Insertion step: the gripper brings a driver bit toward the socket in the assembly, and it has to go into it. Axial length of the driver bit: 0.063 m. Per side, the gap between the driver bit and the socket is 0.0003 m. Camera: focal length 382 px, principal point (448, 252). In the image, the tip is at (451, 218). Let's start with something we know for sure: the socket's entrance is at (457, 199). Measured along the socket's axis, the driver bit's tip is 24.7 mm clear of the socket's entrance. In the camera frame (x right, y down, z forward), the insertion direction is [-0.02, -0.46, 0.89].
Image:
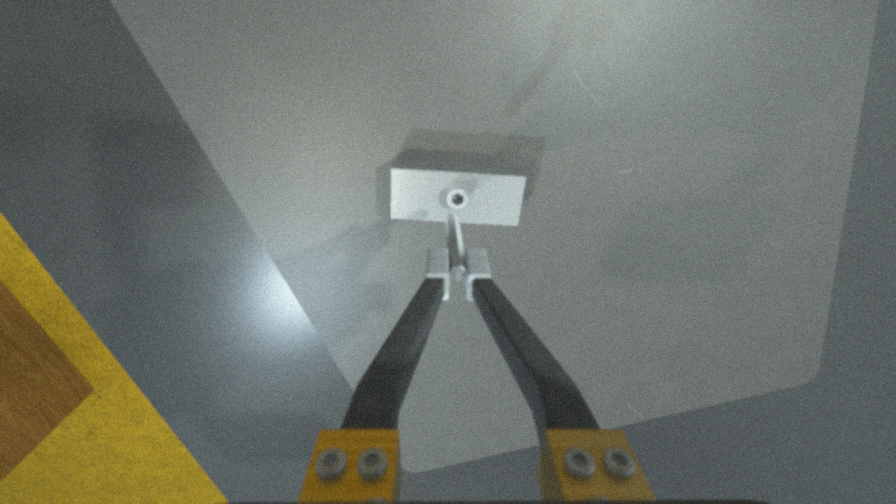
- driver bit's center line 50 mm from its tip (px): (456, 259)
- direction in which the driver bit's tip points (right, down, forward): [-0.03, -0.42, 0.91]
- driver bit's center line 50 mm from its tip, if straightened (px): (455, 264)
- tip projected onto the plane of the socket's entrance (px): (450, 202)
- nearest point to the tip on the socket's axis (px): (459, 214)
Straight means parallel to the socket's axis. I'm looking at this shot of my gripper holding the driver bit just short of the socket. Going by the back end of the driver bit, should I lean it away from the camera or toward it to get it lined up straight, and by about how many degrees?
Away from the camera, 3°
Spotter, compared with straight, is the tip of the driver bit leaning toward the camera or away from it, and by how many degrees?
Away from the camera, 3°
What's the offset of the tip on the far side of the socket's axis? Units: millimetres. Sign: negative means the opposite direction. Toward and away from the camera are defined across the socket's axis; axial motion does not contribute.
1.7
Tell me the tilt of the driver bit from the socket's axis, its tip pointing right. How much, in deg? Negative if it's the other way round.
-1
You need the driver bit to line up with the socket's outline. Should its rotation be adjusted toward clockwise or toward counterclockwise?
It should be adjusted toward counterclockwise.
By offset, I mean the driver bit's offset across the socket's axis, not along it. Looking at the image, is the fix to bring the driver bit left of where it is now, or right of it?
The fix is to bring it right.
